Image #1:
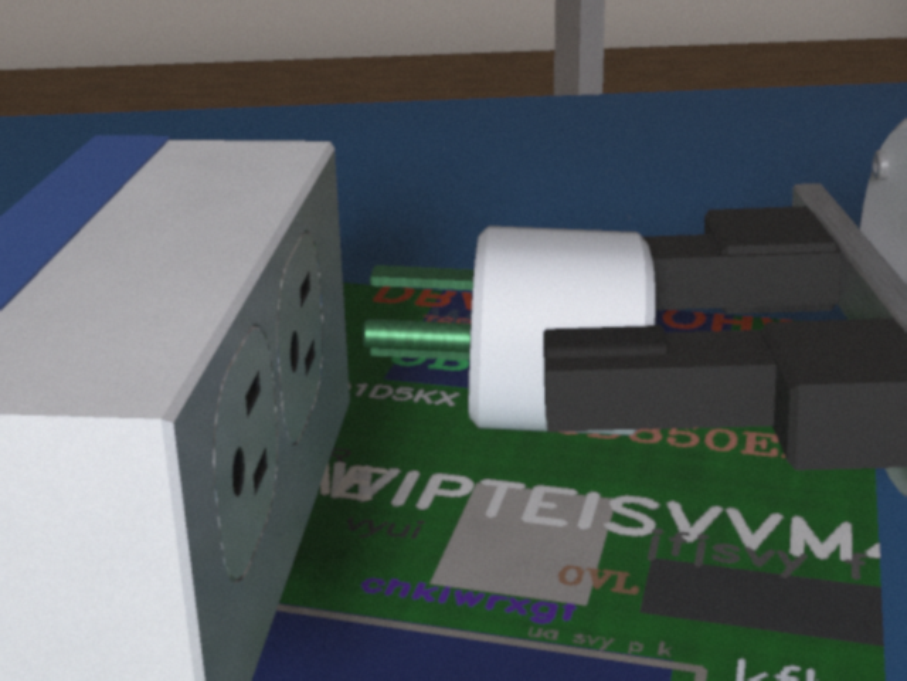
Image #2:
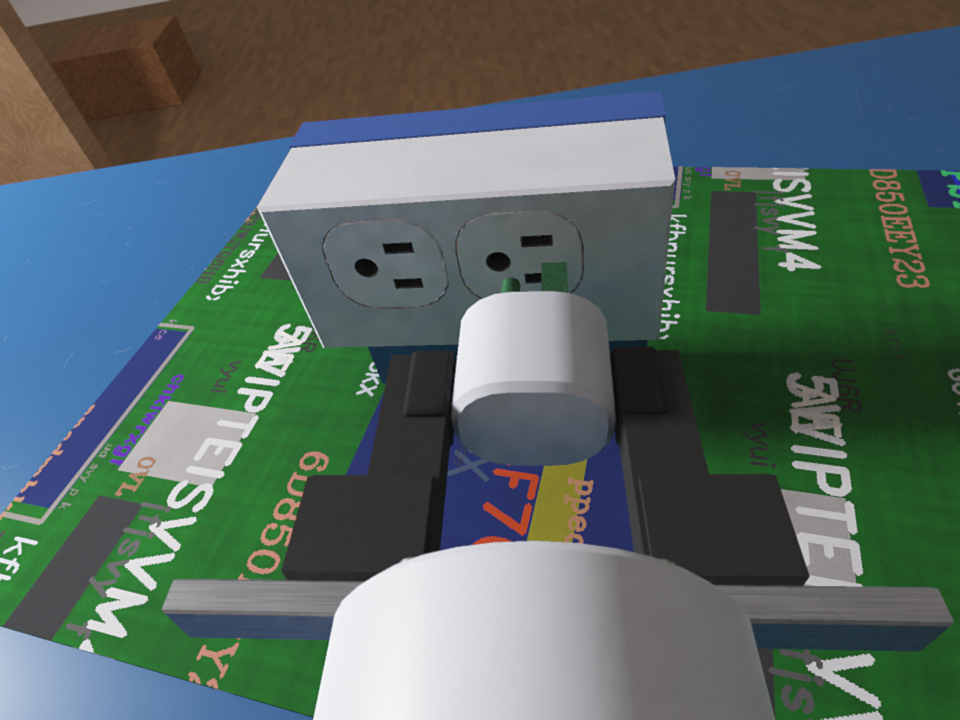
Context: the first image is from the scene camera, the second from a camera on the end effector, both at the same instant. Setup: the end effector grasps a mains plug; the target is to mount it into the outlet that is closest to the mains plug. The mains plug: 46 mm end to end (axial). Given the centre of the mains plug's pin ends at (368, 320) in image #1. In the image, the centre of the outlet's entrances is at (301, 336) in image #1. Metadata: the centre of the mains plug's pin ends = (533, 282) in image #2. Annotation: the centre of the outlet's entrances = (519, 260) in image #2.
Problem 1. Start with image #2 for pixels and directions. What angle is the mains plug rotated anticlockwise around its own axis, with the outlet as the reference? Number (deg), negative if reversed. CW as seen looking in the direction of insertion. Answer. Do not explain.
-3.7
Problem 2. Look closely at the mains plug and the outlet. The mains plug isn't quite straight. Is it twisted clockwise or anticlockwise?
clockwise
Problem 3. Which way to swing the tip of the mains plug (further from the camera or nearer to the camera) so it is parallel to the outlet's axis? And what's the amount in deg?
2.1 deg further
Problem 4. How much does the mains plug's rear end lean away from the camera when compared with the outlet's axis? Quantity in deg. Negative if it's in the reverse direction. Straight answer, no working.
+2.1
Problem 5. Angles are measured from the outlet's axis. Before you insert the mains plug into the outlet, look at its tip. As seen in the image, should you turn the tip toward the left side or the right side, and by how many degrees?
The right side, 2.3 degrees
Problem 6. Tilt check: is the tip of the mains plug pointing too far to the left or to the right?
left
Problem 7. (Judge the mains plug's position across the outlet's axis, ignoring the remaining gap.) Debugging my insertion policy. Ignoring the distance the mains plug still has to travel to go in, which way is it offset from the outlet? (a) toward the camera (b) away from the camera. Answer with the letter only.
a
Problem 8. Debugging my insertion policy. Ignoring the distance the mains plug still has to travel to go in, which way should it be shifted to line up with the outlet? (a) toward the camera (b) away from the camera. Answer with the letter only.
b
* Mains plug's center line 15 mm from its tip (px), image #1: (457, 324)
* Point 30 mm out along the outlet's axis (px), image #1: (481, 340)
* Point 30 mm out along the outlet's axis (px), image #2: (512, 339)
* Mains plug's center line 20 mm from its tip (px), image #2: (533, 340)
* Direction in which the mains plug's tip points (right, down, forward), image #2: [0.06, -0.77, 0.64]
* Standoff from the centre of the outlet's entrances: 11 mm
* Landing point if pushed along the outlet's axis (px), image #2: (535, 256)
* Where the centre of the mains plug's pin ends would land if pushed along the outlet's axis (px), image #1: (306, 319)
